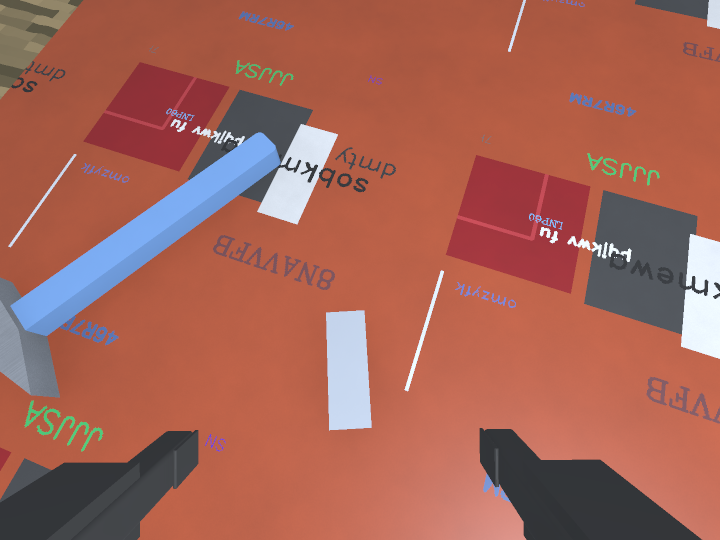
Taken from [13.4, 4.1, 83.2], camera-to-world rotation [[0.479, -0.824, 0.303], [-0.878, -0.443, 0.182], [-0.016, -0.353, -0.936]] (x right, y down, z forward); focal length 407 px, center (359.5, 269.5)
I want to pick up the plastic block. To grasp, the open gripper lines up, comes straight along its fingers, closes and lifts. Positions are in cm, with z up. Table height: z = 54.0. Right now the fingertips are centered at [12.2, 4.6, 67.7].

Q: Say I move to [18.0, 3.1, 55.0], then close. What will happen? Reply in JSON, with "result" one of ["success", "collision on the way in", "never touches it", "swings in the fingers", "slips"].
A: {"result": "collision on the way in"}

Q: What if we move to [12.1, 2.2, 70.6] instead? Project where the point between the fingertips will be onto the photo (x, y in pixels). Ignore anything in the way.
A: [404, 502]

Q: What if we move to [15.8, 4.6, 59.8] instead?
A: [379, 376]

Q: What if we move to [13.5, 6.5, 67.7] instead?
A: [309, 384]
